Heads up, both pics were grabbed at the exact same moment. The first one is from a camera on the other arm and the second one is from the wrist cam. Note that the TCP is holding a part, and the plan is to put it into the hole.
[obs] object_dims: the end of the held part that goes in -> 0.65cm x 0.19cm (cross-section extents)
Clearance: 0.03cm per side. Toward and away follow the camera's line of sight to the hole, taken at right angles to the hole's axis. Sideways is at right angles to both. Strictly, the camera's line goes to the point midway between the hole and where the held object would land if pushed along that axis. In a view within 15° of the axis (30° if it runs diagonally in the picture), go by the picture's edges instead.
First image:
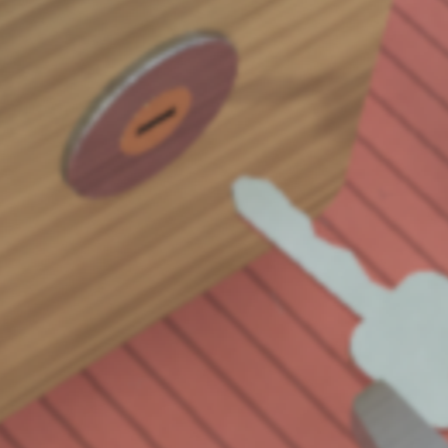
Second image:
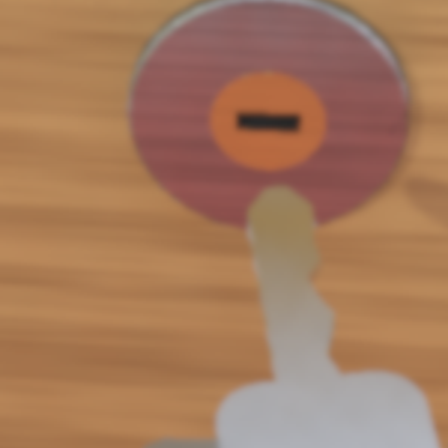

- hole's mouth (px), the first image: [156, 121]
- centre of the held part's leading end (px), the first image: [236, 184]
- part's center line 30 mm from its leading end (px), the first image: [402, 327]
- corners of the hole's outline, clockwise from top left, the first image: [137, 127], [176, 104], [174, 114], [135, 137]
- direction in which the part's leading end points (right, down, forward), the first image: [-0.73, -0.63, 0.28]
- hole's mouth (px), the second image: [268, 122]
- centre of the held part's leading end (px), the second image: [276, 194]
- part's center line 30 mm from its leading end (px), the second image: [321, 423]
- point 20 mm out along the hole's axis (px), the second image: [259, 235]
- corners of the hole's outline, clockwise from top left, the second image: [235, 110], [301, 114], [300, 132], [235, 129]
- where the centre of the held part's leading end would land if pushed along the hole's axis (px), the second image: [281, 106]
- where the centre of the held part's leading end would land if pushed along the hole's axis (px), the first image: [165, 108]
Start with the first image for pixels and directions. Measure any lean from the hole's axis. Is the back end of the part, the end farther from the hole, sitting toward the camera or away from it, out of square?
Away from it
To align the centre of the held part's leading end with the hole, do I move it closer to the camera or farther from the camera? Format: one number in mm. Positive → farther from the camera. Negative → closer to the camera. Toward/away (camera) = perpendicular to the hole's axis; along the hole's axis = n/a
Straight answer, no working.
1.1
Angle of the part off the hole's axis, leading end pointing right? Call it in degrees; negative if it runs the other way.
-6
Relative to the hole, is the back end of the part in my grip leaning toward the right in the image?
Yes
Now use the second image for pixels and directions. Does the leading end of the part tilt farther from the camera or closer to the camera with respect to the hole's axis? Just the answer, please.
closer
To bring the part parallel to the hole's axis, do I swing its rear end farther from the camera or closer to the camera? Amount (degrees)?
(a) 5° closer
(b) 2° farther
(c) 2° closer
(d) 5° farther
a
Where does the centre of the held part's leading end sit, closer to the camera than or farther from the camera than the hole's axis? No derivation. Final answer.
closer
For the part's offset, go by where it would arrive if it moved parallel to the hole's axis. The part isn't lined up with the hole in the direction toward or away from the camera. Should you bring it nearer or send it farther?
Farther
